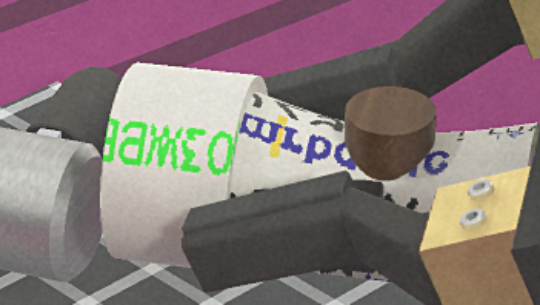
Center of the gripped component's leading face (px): (126, 160)
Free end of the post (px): (86, 215)
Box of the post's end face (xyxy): [63, 156, 108, 273]
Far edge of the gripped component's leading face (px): (148, 166)
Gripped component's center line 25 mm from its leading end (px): (263, 176)
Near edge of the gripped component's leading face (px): (102, 154)
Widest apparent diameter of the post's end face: 119 px
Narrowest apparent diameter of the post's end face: 39 px
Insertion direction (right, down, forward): [-0.93, -0.18, 0.31]
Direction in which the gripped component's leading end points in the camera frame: [-0.97, -0.12, 0.23]
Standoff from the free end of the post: 7 mm
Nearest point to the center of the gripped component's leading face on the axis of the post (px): (121, 221)
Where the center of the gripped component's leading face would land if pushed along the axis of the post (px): (91, 154)

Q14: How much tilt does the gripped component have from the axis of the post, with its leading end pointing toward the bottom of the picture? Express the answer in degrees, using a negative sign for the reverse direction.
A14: 4

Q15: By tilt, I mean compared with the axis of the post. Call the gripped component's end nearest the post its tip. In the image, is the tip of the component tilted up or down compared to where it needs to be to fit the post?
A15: down

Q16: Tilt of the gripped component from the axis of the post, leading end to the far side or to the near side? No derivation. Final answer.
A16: Near side

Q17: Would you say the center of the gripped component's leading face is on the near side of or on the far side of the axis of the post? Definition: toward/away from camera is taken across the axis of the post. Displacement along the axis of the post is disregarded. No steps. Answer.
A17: Near side

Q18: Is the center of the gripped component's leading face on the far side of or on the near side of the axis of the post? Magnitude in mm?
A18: Near side, 4 mm
